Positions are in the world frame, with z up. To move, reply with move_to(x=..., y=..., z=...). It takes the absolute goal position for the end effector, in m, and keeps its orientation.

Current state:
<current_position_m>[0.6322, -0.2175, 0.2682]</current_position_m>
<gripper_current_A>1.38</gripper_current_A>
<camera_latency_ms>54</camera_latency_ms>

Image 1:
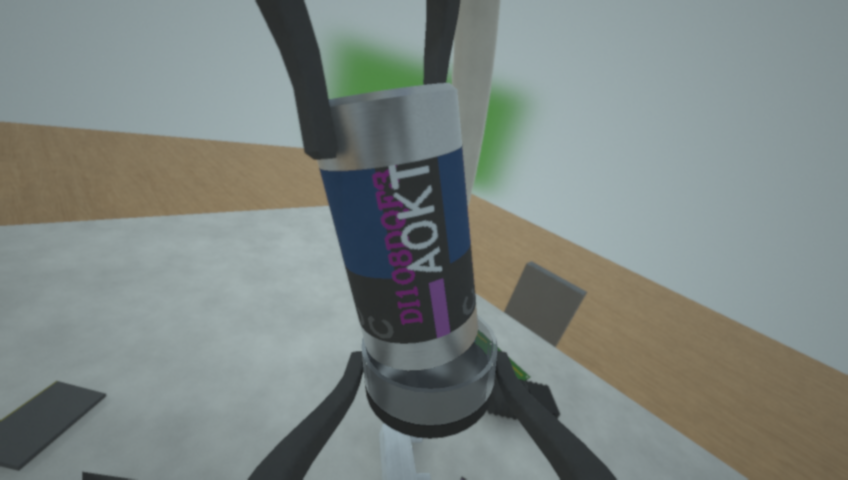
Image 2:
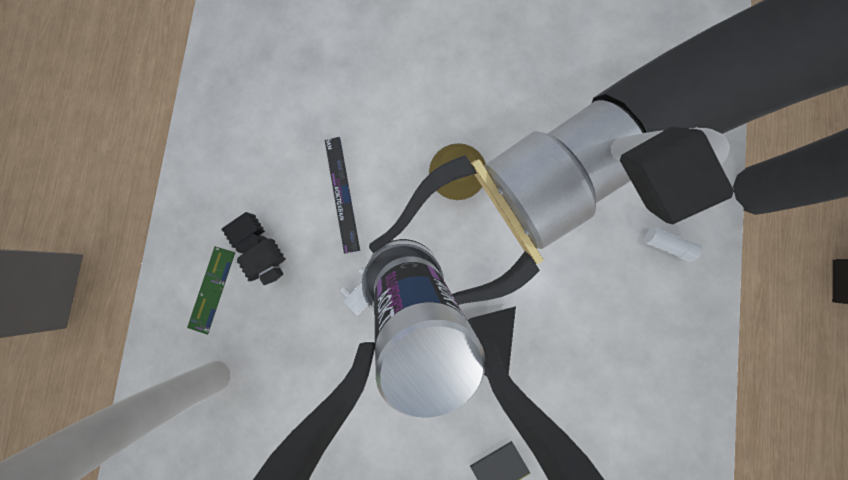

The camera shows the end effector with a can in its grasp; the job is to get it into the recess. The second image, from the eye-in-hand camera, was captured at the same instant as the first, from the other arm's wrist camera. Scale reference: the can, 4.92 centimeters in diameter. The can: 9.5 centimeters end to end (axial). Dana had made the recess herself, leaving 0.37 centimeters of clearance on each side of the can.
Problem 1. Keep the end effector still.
move_to(x=0.6322, y=-0.2175, z=0.2682)
